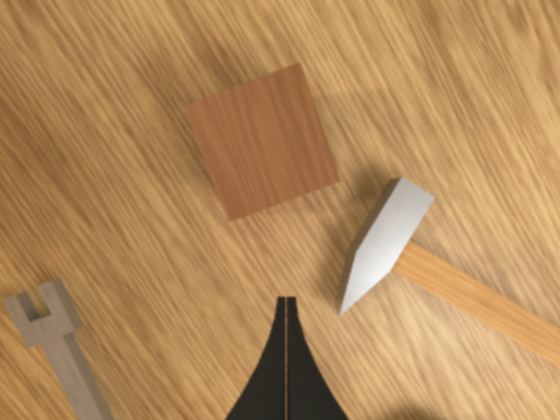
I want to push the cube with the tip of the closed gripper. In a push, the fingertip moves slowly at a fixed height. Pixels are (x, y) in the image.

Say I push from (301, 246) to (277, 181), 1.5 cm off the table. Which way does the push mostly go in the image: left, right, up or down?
up

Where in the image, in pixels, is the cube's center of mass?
(267, 152)

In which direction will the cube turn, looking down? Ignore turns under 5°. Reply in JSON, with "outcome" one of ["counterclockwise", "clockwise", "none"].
{"outcome": "none"}
